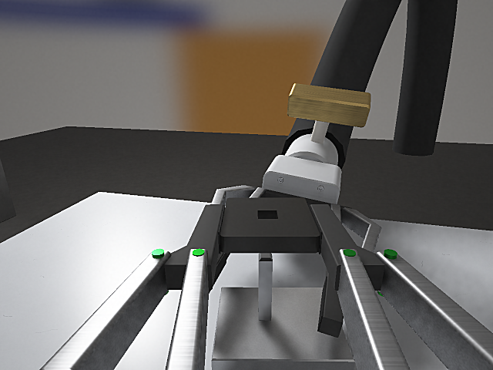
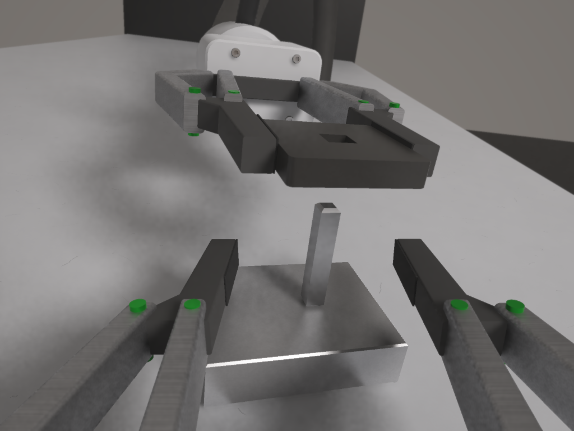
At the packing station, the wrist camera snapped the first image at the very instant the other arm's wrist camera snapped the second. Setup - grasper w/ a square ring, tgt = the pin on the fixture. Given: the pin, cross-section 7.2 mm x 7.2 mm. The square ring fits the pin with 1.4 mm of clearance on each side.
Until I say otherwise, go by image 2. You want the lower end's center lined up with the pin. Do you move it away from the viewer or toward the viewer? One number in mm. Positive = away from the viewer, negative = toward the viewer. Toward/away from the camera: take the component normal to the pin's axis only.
0.3
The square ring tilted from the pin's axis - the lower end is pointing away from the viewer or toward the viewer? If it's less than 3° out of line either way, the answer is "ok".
ok
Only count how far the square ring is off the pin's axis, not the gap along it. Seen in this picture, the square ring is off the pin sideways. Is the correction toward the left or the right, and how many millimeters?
Toward the right, 0.6 mm
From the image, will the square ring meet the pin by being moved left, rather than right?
No
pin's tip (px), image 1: (265, 255)
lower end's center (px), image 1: (267, 229)
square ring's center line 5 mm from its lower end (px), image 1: (267, 221)
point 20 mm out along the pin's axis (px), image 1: (266, 221)
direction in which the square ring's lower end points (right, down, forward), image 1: [0.01, 0.94, 0.35]
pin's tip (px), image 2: (328, 205)
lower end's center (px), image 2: (333, 163)
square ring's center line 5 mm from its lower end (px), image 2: (335, 149)
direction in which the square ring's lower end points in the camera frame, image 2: [-0.12, 0.91, 0.41]
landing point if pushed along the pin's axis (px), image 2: (326, 205)
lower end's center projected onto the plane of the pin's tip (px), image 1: (266, 255)
